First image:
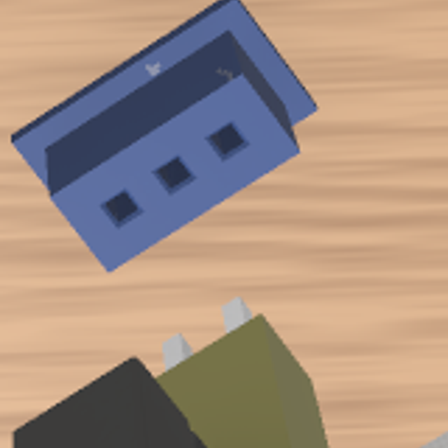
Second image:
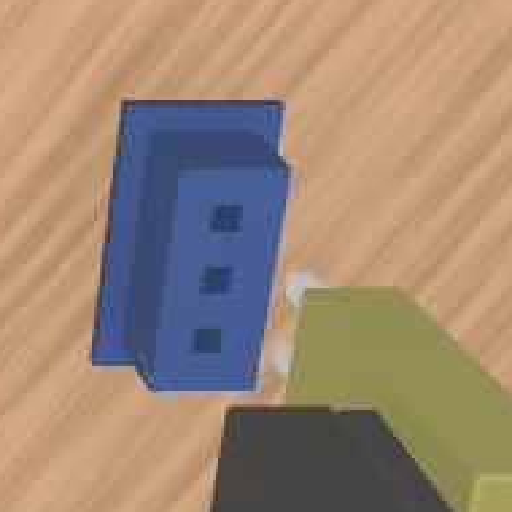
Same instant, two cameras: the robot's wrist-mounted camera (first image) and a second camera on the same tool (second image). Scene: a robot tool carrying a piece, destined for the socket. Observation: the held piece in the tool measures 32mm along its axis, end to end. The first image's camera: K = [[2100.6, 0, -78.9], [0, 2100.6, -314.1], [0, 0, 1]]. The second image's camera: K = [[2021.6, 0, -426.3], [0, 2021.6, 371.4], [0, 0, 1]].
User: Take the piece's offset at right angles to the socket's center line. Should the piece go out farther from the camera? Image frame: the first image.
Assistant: No

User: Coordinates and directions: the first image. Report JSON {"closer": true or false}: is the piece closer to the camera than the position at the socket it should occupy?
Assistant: {"closer": false}

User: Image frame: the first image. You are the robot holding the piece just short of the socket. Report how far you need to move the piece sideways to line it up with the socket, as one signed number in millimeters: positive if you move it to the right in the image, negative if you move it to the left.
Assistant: +2 mm

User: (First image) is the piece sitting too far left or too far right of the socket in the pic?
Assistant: too far left

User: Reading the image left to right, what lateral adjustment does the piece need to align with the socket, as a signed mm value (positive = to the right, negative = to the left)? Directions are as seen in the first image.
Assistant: +2 mm
